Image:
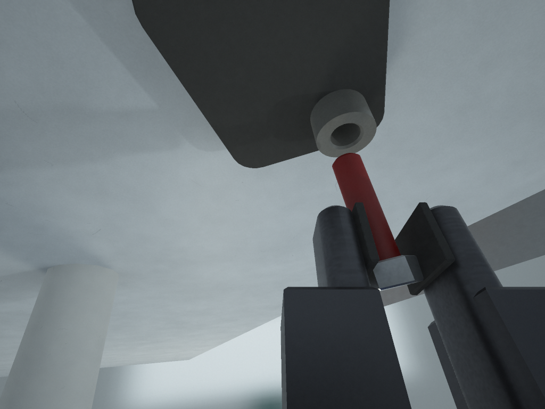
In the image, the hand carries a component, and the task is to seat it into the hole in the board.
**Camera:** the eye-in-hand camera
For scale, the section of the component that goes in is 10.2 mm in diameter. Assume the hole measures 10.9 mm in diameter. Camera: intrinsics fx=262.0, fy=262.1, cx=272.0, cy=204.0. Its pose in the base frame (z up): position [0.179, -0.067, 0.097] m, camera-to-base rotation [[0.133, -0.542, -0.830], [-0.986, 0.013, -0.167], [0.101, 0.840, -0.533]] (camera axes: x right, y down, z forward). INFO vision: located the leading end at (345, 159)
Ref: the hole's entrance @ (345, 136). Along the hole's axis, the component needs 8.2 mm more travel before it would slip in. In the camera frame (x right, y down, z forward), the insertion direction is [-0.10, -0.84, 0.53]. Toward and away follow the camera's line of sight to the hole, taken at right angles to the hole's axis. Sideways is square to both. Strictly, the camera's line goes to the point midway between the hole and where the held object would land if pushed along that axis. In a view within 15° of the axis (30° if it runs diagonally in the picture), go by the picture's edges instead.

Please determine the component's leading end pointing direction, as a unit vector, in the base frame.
[0.13, 0.13, -0.98]
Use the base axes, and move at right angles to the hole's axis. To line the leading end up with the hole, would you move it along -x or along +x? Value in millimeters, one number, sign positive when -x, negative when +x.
-2.9
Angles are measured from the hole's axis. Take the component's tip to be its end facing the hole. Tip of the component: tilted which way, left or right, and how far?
2° to the left
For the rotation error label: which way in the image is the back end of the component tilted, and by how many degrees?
Right, 2°
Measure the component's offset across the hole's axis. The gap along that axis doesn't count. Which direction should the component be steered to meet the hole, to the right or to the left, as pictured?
It should be steered to the right.
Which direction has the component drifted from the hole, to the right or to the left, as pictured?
It has drifted to the left.
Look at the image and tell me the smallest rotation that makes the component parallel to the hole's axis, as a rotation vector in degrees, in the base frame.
[-7, 8, 0]
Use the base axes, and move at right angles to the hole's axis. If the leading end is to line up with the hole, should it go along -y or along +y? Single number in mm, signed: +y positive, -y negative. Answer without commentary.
-1.4
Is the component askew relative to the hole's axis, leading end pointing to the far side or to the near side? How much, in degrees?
near side, 10°
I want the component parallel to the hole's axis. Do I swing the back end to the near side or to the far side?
near side
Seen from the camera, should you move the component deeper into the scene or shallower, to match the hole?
Shallower
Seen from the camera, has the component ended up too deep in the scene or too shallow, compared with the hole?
Too deep
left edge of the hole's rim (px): (331, 142)
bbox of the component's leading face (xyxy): [334, 152, 355, 165]
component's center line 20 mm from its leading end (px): (364, 210)
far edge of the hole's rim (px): (349, 146)
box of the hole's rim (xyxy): [330, 124, 361, 147]
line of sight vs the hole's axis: 48°
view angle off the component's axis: 62°
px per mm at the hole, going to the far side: 1.9
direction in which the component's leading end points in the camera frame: [-0.21, -0.90, 0.39]
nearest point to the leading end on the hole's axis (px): (351, 153)
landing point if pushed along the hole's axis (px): (339, 142)
